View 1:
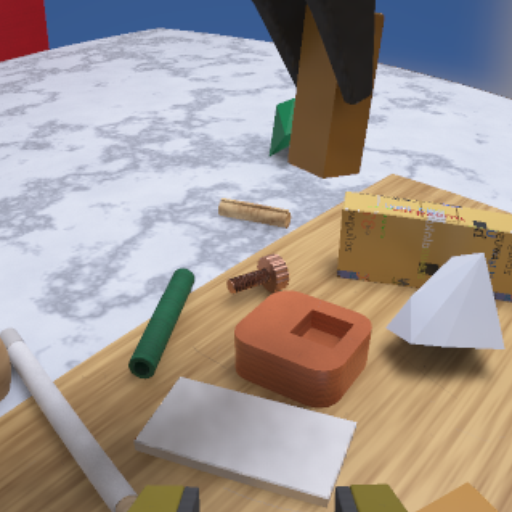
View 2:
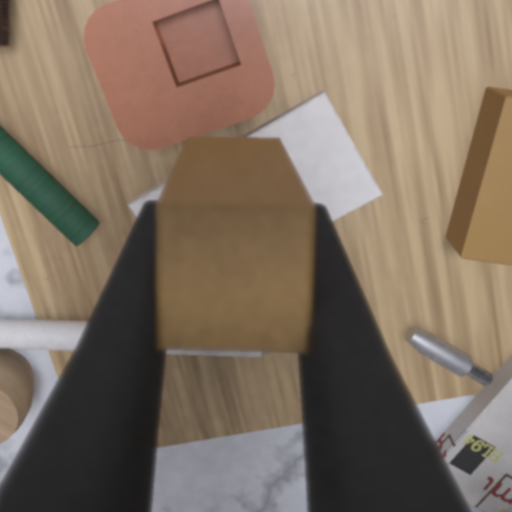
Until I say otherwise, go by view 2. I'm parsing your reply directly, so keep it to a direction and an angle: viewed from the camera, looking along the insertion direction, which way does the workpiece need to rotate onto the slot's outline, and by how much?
counterclockwise 20°
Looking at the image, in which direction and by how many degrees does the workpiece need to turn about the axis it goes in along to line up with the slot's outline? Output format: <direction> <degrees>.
counterclockwise 20
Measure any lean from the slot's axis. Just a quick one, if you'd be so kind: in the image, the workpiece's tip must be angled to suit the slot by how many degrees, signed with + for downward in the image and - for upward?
-6°
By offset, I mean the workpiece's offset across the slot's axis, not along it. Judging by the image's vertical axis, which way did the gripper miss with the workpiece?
Down
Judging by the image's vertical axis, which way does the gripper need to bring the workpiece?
Up
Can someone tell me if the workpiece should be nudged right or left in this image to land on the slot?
It should be nudged left.
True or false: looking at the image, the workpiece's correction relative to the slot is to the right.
False
